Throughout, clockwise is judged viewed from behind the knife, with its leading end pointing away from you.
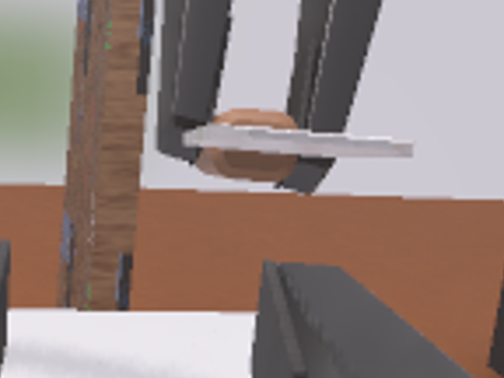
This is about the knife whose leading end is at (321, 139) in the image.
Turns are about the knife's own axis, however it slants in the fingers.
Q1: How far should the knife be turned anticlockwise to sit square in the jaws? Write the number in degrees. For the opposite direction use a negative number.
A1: 10
